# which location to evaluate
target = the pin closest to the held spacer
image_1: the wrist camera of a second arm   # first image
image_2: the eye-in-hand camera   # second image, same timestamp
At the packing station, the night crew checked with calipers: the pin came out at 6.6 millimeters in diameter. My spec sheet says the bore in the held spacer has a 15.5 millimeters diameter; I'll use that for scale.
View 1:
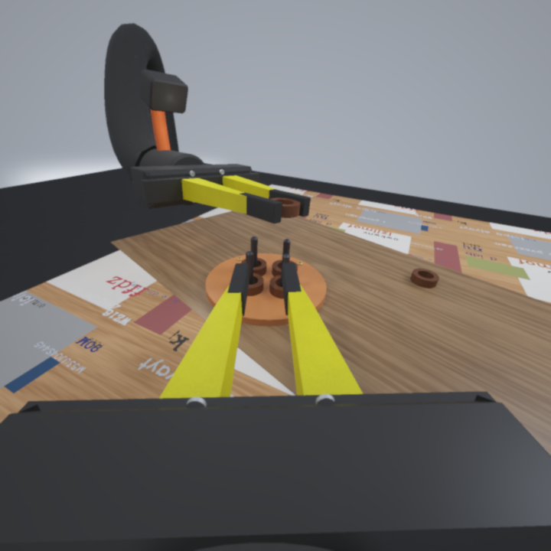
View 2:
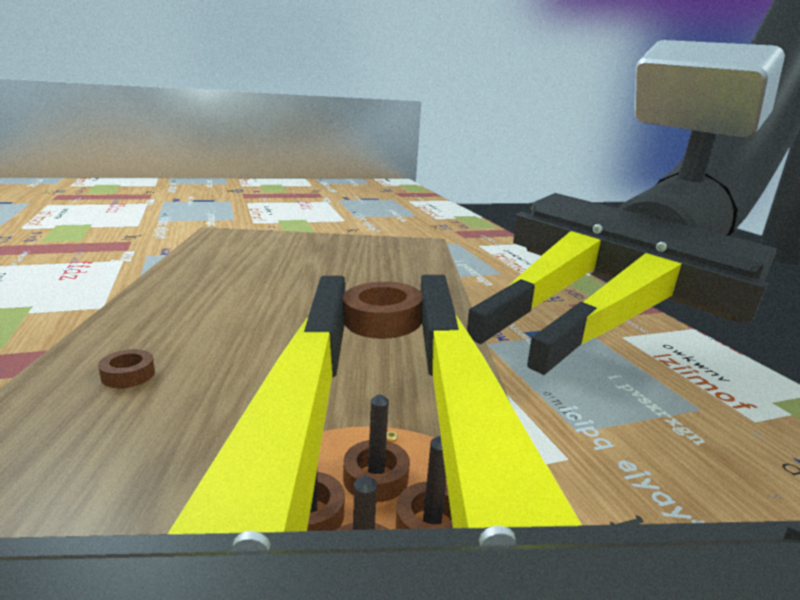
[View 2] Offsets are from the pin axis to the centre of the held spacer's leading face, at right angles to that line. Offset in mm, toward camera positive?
7.1 mm
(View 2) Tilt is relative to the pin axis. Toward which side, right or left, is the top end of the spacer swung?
left
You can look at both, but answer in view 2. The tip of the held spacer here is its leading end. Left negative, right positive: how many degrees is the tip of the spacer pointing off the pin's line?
3°
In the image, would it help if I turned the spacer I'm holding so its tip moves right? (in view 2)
No
